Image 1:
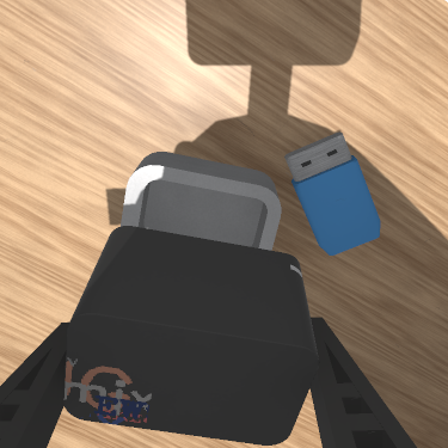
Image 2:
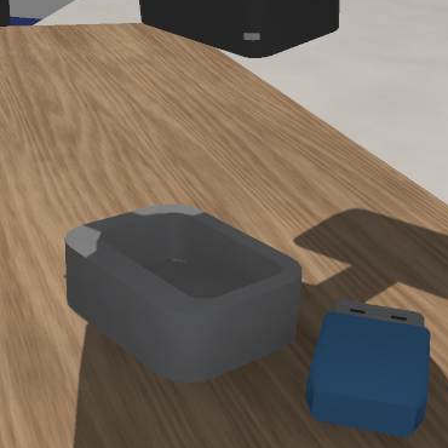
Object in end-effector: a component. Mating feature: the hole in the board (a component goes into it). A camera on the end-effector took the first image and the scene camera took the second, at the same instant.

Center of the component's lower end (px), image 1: (198, 287)
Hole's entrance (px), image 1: (201, 226)
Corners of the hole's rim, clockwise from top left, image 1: (146, 176), (270, 201), (252, 272), (134, 250)
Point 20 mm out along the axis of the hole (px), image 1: (197, 251)
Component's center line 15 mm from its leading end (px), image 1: (192, 337)
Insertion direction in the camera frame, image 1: [-0.01, -0.28, 0.96]
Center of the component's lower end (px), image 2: (236, 24)
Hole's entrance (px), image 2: (188, 251)
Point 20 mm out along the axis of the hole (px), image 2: (191, 180)
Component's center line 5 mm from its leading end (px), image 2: (235, 3)
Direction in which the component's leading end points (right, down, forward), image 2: [0.08, 0.83, 0.55]
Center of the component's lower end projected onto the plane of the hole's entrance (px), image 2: (222, 242)
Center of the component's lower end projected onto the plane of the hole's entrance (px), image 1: (209, 199)
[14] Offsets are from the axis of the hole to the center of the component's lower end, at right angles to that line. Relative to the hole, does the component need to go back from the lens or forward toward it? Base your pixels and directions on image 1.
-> Back from the lens, 11.2 mm.
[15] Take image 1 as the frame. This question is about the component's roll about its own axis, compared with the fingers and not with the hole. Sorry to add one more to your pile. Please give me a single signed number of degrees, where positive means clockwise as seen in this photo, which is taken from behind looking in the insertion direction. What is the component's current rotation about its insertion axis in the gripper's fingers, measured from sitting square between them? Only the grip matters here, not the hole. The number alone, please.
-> 13
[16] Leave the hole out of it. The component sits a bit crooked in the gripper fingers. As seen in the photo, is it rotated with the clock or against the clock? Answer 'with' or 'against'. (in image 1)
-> with
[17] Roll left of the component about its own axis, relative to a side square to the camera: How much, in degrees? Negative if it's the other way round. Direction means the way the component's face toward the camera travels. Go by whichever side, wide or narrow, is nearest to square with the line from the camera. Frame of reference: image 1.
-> -4
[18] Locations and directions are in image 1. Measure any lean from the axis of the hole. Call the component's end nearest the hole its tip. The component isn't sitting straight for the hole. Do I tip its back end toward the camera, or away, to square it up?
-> Toward
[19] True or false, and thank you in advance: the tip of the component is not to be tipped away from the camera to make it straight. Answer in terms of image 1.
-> False
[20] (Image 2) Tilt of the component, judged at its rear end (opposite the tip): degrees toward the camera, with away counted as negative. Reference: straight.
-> 7°
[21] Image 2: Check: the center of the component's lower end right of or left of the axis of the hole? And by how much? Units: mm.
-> 9.1 mm right
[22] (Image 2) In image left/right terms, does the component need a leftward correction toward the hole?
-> Yes
